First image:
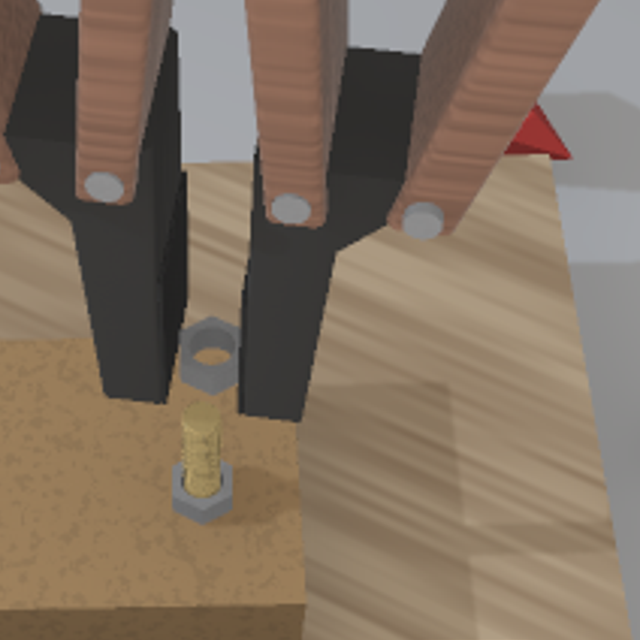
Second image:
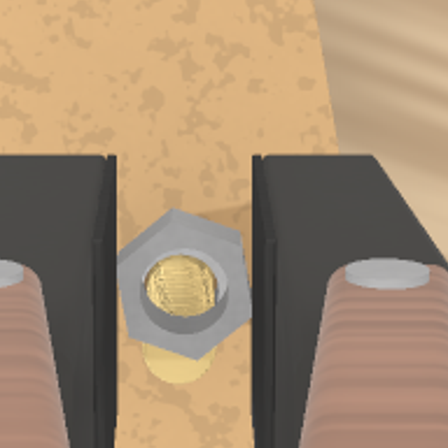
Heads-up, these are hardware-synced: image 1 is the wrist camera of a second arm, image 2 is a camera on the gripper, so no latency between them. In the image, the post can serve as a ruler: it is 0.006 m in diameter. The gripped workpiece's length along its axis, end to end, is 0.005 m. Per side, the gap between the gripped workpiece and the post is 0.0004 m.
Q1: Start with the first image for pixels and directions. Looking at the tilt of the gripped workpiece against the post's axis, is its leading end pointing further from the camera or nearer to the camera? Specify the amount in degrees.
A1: 0 deg
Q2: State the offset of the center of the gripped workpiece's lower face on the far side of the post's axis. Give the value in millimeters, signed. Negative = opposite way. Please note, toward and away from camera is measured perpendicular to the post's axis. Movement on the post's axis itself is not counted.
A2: 7
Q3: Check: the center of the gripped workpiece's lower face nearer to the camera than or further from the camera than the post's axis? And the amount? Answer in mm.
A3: further, 7 mm
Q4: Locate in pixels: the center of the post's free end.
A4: (201, 417)
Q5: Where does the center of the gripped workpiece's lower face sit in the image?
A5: (212, 366)
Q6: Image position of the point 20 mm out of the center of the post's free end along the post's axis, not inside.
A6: (201, 335)
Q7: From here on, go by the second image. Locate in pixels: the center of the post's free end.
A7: (179, 350)
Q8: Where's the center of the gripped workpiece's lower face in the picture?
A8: (185, 274)
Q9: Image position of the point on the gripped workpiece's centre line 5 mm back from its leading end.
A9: (184, 291)
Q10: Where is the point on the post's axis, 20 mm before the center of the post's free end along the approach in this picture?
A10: (177, 431)
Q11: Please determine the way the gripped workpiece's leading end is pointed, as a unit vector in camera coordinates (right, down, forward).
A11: [0.01, -0.25, 0.97]
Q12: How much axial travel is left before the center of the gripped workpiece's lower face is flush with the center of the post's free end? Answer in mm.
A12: 3 mm
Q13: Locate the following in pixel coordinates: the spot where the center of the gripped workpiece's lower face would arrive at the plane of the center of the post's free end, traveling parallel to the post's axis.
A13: (185, 264)
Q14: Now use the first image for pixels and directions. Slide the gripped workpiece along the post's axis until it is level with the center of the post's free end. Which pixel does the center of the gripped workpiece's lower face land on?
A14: (212, 378)
